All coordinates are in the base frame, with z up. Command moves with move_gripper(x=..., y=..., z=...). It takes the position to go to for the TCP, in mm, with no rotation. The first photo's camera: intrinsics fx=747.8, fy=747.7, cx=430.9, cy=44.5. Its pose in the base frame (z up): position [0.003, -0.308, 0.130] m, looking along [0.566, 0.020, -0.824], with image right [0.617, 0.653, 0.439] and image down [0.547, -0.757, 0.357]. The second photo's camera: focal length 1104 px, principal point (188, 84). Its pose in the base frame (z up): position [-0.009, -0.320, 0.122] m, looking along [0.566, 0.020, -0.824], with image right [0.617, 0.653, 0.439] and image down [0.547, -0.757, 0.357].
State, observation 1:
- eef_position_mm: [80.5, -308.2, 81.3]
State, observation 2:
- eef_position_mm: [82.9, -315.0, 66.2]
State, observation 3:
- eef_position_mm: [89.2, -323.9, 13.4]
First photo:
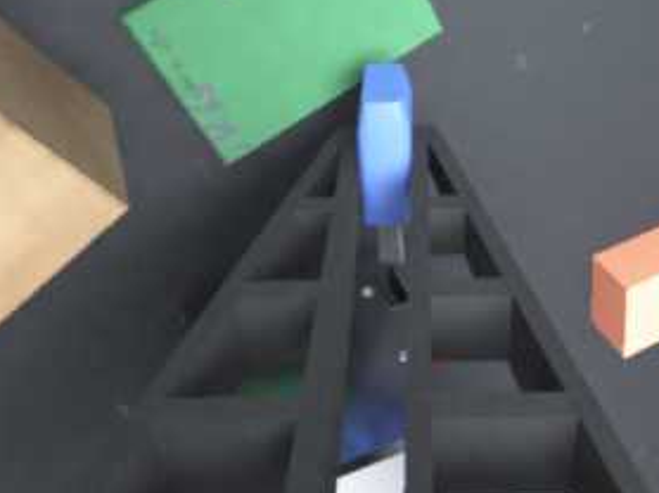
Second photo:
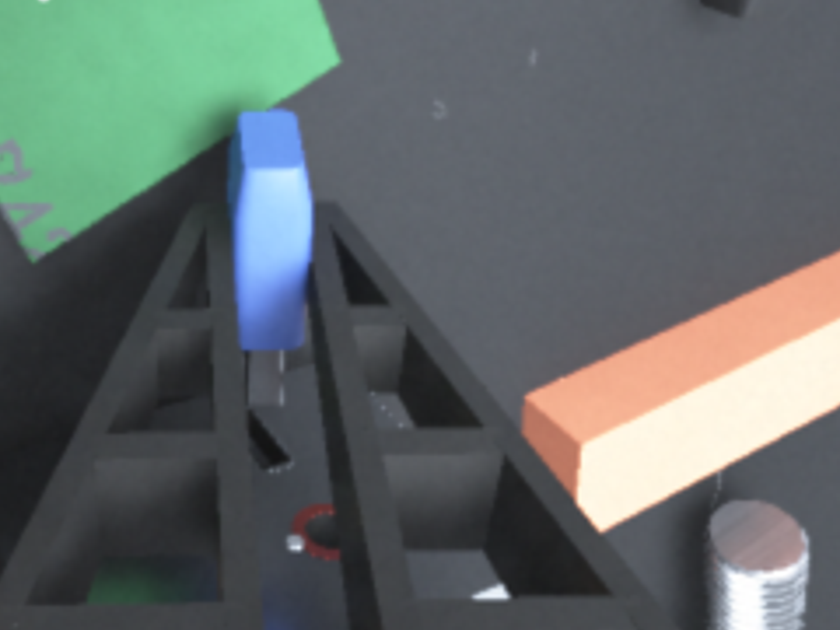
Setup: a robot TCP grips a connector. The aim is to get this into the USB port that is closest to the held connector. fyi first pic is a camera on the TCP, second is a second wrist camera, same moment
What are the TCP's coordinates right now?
[89.2, -323.9, 13.4]
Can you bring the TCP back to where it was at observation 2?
move_gripper(x=82.9, y=-315.0, z=66.2)
